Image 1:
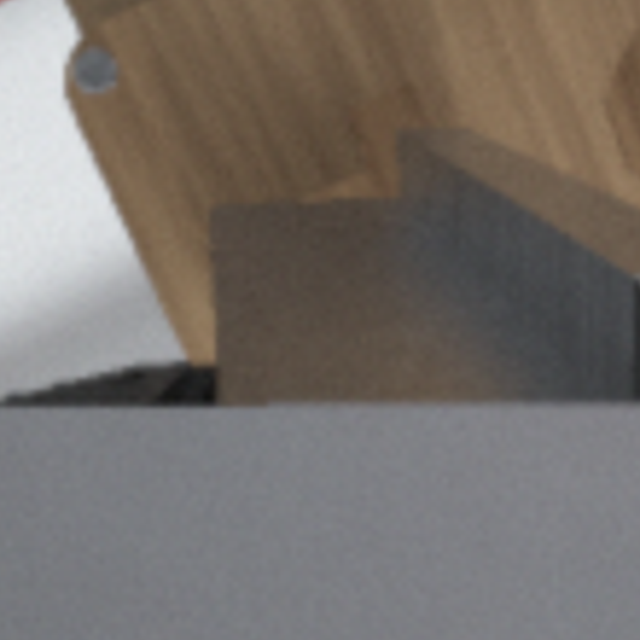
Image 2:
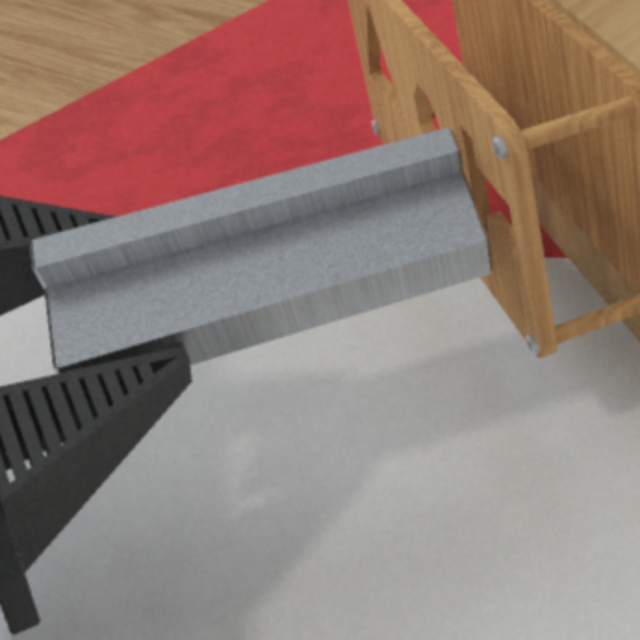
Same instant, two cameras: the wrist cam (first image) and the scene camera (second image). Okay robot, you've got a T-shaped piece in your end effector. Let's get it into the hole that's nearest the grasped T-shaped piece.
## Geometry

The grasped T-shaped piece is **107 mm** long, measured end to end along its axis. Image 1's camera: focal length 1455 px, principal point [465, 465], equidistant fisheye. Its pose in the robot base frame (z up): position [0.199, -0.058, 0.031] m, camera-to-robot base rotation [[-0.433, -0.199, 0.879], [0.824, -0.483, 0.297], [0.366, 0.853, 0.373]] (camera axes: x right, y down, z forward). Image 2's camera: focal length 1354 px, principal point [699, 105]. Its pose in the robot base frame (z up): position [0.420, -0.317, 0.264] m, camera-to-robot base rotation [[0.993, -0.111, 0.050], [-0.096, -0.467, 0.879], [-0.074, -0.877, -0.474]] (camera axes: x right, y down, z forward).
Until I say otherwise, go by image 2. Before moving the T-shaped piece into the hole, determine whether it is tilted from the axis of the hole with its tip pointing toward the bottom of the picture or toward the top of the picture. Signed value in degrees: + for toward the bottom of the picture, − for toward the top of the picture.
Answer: 2
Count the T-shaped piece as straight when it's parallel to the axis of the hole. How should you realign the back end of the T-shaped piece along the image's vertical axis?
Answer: Tilt it down
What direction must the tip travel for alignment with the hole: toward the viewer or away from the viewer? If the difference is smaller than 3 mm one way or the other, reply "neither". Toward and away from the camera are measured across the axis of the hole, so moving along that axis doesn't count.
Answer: neither
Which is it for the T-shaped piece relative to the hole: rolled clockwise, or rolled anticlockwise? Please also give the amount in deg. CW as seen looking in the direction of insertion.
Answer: clockwise, 21°
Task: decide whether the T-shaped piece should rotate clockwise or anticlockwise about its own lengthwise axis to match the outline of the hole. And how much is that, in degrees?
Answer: anticlockwise, 21°
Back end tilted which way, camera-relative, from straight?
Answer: Away from the camera.
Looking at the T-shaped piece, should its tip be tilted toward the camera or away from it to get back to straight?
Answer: away
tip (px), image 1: [339, 256]
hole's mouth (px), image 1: [341, 246]
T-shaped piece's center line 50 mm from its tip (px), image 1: [387, 343]
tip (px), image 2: [474, 209]
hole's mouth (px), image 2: [490, 203]
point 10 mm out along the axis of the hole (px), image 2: [455, 215]
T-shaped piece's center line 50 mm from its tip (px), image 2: [287, 263]
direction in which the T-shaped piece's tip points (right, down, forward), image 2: [0.92, -0.26, 0.28]
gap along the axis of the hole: 5 mm
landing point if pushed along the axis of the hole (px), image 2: [491, 203]
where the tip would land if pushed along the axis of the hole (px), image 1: [339, 248]
